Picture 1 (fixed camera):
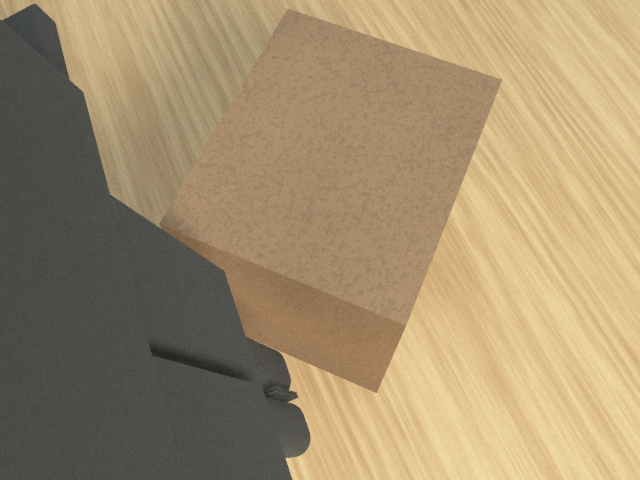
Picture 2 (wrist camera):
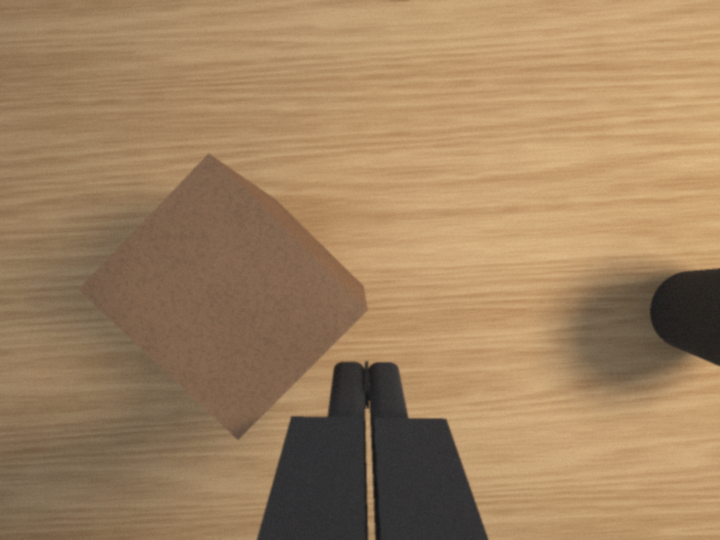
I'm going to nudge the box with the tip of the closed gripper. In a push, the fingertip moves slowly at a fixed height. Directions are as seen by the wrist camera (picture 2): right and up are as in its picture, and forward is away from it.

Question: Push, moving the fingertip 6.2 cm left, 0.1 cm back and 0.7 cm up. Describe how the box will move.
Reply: It slides, and turns clockwise by about 40° (seen from above).
